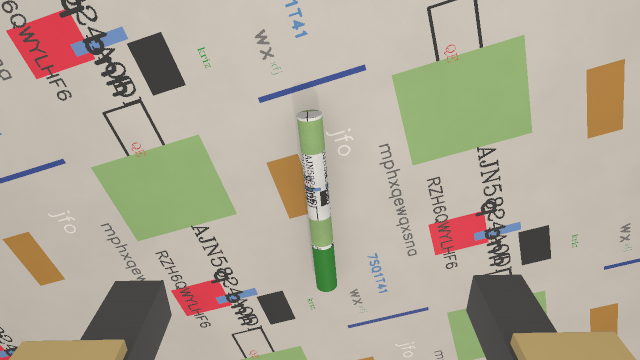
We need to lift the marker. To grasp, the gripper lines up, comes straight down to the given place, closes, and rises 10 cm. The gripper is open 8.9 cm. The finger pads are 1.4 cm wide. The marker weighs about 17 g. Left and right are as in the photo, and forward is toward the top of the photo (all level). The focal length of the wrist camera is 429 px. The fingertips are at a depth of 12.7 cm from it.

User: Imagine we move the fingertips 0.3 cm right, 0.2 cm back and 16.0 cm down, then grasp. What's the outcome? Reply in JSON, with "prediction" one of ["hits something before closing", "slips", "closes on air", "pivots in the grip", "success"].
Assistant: {"prediction": "success"}

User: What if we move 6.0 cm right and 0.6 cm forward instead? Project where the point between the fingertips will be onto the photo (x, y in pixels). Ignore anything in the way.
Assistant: [525, 275]

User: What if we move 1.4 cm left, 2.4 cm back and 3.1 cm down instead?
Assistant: [281, 284]

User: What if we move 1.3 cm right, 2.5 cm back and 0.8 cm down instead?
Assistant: [355, 330]

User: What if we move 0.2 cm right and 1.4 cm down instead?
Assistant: [325, 262]

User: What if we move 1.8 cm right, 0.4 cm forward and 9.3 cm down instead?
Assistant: [355, 151]

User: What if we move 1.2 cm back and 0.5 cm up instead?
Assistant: [318, 335]

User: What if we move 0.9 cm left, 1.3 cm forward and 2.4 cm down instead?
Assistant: [291, 212]
